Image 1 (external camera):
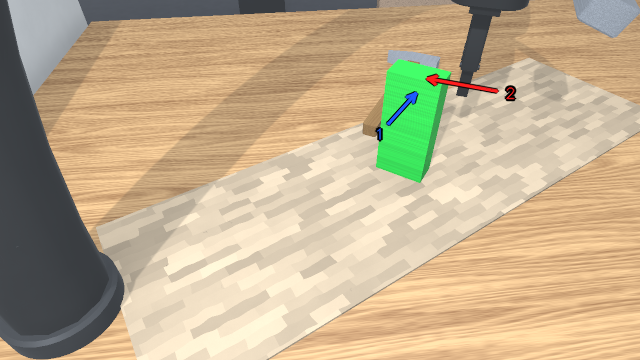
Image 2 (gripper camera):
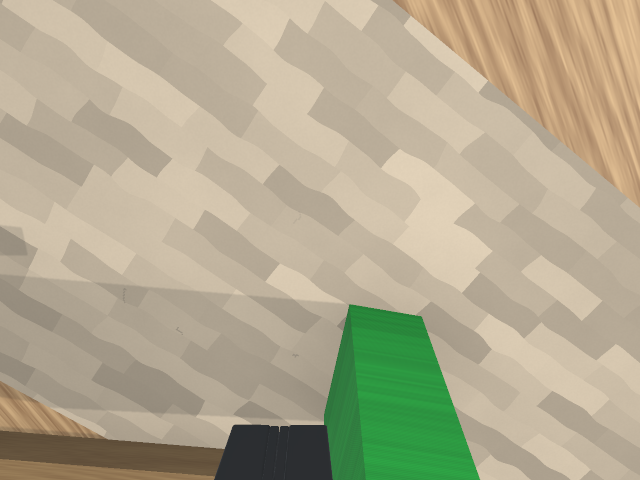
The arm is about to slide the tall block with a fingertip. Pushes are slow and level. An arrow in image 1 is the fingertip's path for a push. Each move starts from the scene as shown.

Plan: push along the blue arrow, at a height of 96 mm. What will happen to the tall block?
It starts to tip over.

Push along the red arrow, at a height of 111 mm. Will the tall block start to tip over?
Yes.
